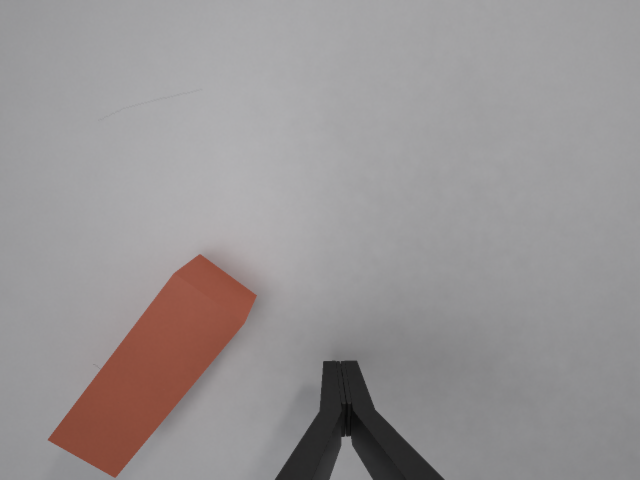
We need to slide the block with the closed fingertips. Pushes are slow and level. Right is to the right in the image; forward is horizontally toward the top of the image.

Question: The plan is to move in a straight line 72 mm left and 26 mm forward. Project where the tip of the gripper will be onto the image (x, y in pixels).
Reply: (139, 315)

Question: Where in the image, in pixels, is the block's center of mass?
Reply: (158, 363)

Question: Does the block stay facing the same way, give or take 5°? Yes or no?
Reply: No

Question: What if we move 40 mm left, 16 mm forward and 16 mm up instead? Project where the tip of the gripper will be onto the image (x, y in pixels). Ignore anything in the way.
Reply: (217, 366)
